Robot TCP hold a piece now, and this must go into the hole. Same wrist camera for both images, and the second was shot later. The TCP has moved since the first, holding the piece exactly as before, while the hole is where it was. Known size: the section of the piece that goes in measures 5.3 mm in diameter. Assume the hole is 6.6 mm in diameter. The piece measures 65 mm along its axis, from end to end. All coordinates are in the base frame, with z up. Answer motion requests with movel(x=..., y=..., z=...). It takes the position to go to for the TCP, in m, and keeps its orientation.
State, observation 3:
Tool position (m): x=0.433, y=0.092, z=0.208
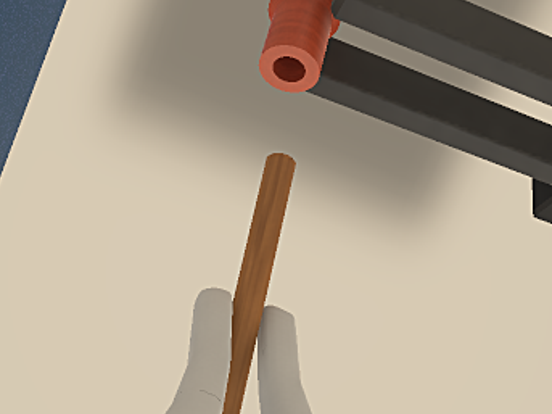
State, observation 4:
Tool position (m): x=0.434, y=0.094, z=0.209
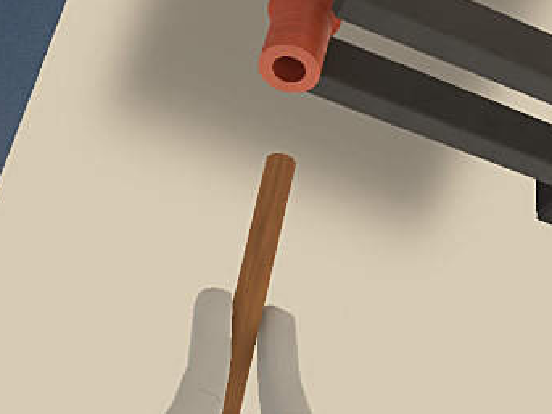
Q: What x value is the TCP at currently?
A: 0.434

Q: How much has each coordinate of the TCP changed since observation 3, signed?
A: x=0.001, y=0.002, z=0.001

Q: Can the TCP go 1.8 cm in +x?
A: movel(x=0.452, y=0.094, z=0.209)
